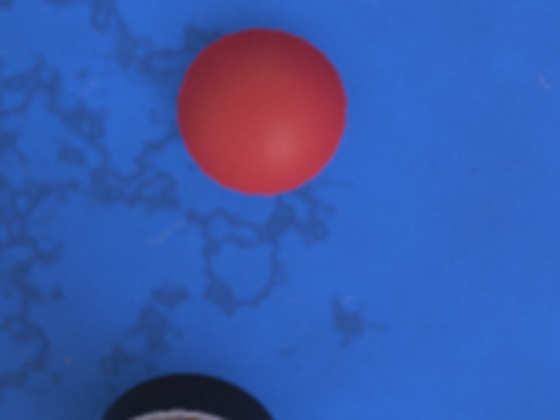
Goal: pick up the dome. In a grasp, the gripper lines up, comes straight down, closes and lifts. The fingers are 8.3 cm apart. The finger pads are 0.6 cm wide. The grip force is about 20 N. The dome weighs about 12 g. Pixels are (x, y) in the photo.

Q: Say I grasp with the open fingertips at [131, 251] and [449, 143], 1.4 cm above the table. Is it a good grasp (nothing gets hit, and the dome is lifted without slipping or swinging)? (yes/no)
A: no
